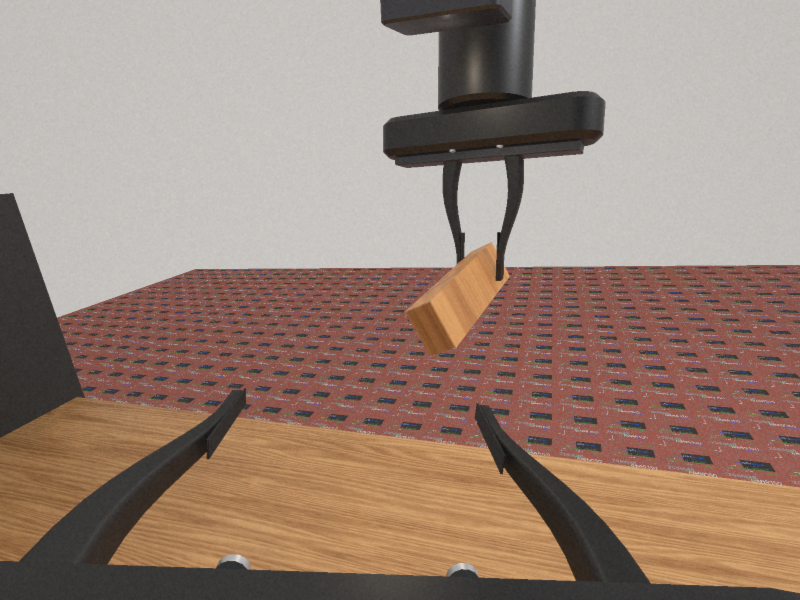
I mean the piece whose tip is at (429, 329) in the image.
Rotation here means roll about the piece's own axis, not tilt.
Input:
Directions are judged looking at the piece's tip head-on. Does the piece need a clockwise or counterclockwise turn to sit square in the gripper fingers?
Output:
clockwise
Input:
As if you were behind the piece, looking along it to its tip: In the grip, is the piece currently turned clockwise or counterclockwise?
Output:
clockwise
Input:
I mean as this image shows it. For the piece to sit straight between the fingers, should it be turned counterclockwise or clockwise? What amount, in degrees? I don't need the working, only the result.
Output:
25° clockwise
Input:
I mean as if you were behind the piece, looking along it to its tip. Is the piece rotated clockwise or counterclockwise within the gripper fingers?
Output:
clockwise
